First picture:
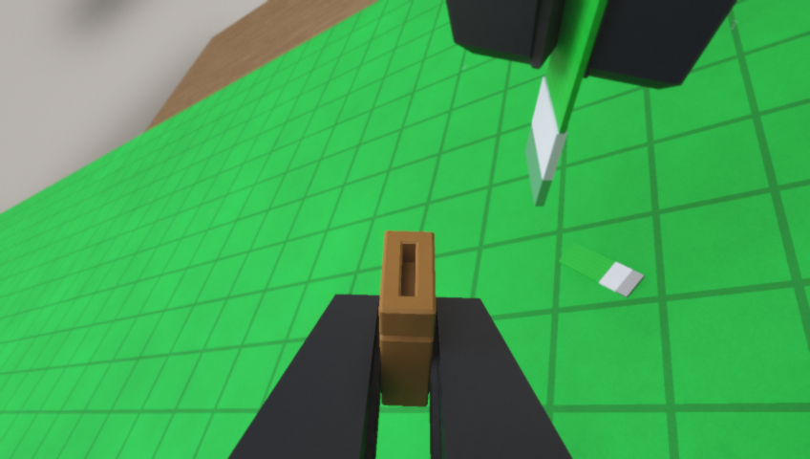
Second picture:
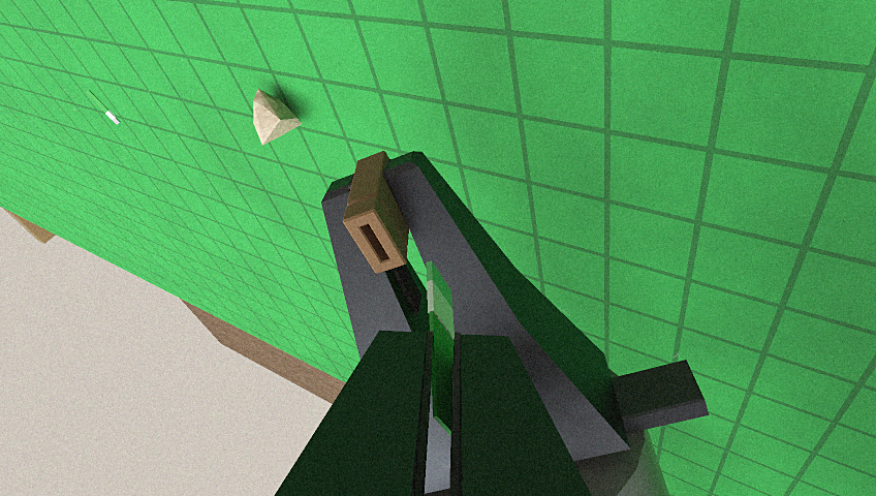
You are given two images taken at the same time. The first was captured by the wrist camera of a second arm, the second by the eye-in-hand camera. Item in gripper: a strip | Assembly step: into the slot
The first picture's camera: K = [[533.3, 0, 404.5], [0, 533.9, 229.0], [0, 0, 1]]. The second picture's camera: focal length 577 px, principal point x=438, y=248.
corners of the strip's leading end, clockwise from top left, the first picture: x=525, y=150, x=533, y=150, x=543, y=206, x=534, y=206
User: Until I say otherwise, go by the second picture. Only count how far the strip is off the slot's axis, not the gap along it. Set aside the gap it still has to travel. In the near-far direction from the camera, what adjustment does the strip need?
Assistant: Move it farther from the camera.
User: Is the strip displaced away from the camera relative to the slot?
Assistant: No
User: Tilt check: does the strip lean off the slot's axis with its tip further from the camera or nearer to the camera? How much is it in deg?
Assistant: nearer, 8°
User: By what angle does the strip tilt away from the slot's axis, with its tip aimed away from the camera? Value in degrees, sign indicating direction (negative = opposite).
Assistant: -8
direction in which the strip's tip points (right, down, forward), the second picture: [-0.04, -0.72, 0.70]
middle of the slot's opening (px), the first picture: x=408, y=267
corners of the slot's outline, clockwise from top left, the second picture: x=360, y=227, x=368, y=224, x=389, y=259, x=381, y=262
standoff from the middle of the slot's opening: 15.3 mm
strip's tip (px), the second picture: x=439, y=276
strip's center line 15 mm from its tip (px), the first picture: x=567, y=57
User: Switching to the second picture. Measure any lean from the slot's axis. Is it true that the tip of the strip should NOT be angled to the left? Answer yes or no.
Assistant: yes
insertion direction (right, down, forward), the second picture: [0.01, -0.61, 0.79]
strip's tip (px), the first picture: x=534, y=177
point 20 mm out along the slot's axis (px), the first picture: x=412, y=135
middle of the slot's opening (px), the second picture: x=375, y=243
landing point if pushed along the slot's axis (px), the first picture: x=512, y=272
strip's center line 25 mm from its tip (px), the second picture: x=446, y=416
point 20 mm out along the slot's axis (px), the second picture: x=363, y=318
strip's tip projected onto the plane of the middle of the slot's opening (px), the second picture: x=439, y=223
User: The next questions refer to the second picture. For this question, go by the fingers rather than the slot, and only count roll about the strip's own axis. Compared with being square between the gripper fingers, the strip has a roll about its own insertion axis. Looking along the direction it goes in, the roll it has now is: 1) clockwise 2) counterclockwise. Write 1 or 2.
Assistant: 2
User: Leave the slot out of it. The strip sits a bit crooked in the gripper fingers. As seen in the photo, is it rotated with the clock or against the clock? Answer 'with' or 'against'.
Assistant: against
